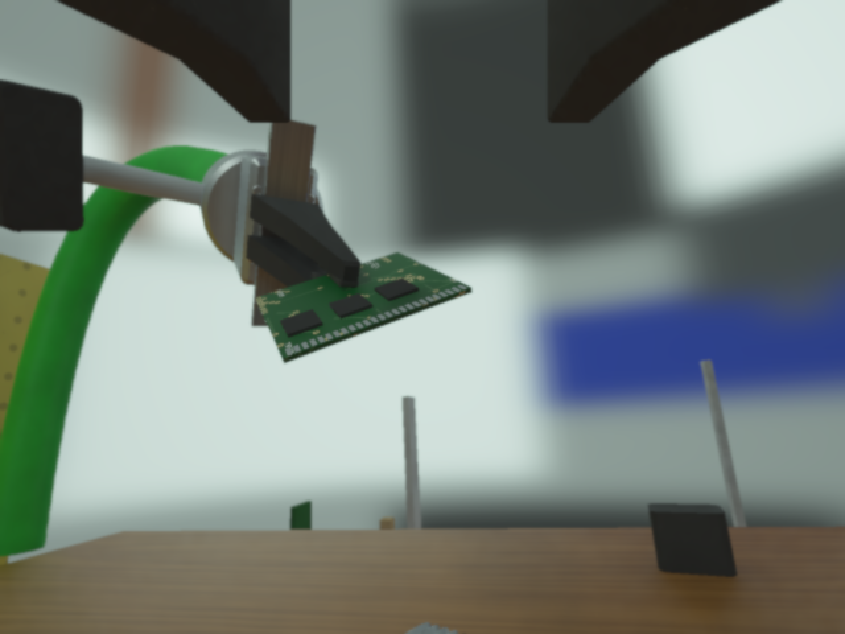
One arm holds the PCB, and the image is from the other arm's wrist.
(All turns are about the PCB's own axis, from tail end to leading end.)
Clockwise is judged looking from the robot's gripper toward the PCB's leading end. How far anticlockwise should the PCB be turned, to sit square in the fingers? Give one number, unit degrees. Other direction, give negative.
23
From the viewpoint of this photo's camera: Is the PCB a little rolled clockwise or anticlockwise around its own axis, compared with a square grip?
Anticlockwise
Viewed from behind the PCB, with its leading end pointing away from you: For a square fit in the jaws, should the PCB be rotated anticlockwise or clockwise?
Anticlockwise
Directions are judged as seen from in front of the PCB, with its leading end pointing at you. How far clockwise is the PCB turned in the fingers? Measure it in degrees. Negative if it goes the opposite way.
-23
